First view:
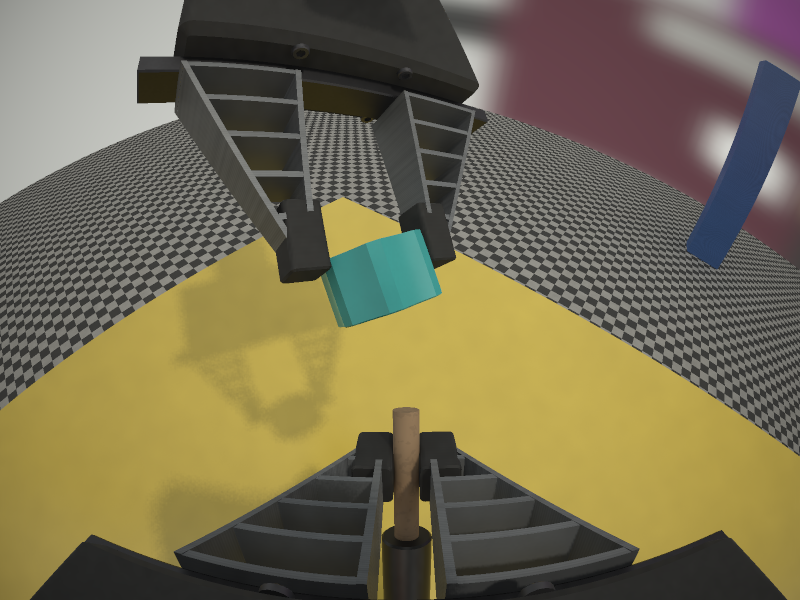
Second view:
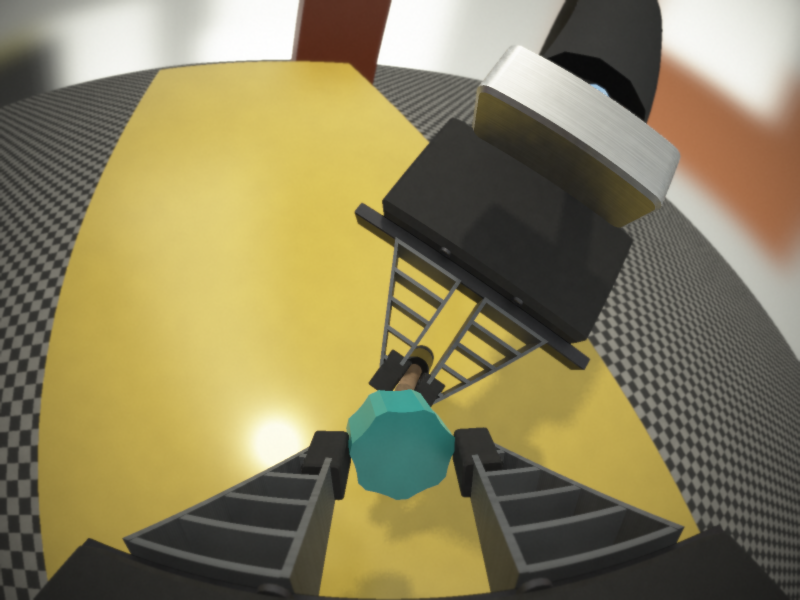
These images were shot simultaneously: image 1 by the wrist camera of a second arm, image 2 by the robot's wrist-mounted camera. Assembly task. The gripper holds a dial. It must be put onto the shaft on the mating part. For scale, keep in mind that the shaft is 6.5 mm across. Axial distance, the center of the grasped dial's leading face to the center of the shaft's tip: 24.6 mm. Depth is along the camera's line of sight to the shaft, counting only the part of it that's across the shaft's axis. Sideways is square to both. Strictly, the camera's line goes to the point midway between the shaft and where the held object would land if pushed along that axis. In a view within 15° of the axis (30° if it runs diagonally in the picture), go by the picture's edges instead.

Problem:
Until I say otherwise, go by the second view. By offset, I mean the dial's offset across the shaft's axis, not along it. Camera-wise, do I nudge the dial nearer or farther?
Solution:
nearer

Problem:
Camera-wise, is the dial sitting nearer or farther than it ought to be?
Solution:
farther

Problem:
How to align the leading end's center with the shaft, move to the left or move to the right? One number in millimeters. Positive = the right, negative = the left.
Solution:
-3

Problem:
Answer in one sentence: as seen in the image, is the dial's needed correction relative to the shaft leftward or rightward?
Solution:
Its needed correction is leftward.
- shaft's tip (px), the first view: (405, 409)
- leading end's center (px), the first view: (391, 309)
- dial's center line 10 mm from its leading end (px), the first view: (378, 272)
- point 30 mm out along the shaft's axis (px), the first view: (404, 286)
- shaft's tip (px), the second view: (403, 391)
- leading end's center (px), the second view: (393, 430)
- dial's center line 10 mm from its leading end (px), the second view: (399, 446)
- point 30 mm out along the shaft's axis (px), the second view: (388, 419)
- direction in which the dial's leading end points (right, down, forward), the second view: [-0.19, -0.10, 0.98]
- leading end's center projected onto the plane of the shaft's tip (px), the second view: (404, 406)
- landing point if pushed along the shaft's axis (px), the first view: (392, 406)
